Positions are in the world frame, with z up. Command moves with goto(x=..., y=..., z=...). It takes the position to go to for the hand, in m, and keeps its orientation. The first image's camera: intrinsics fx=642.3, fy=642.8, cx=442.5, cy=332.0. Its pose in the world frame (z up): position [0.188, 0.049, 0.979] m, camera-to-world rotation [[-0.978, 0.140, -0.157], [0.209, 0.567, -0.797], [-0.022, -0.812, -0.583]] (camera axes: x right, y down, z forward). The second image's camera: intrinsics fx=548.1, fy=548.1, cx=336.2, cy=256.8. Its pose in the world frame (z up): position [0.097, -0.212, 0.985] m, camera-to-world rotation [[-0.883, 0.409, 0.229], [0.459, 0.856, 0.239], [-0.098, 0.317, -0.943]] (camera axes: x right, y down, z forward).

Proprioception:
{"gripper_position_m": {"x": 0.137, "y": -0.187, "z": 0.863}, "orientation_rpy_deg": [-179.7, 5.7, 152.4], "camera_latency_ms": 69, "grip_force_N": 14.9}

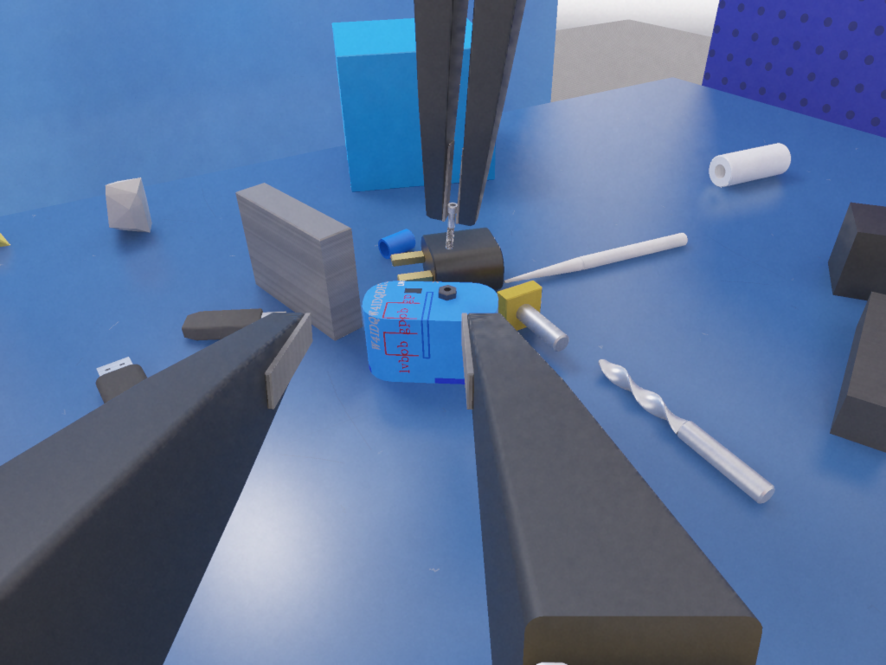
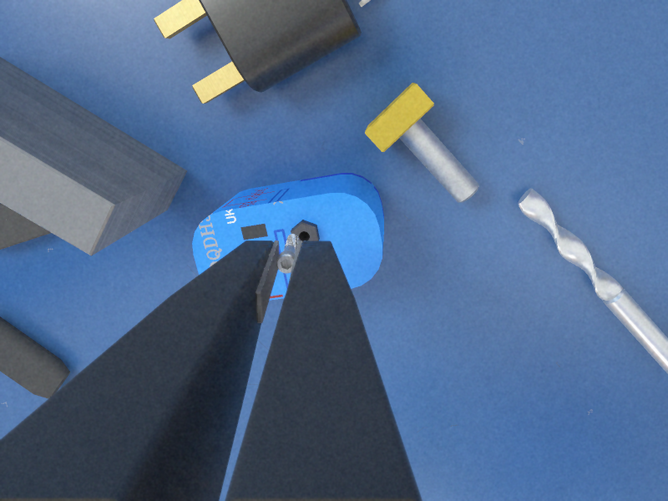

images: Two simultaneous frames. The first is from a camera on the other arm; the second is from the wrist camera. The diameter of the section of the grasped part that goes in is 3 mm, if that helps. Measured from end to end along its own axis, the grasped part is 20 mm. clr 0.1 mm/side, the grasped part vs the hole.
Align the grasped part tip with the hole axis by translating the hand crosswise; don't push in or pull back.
goto(x=0.139, y=-0.183, z=0.863)

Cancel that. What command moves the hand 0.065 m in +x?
goto(x=0.202, y=-0.187, z=0.863)
